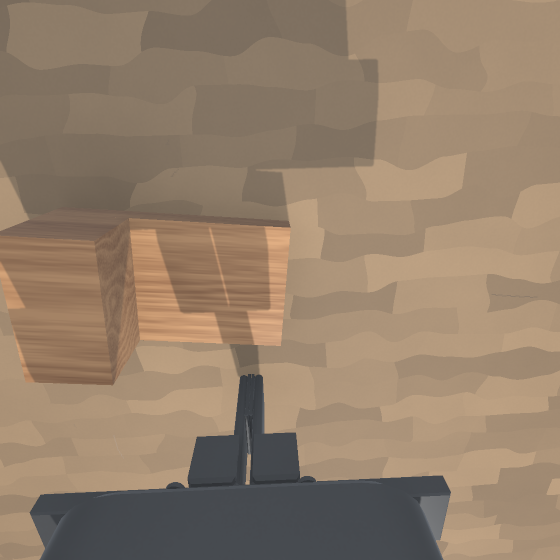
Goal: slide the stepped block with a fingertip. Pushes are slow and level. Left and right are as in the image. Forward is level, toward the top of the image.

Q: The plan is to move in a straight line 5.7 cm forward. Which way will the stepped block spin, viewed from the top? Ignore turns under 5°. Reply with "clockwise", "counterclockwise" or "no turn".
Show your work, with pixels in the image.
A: The push goes from [252, 392] to [246, 263].
In the image, it goes mostly up.
The center of mass is at [134, 287]. Projected to the push's height, it's at [141, 279].
The push's line passes right of the center of mass.
Pushing up, right of the center of mass, turns it counterclockwise.
Answer: counterclockwise

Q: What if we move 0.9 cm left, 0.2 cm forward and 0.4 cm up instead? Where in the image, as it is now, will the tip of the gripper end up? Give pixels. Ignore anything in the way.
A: [229, 395]
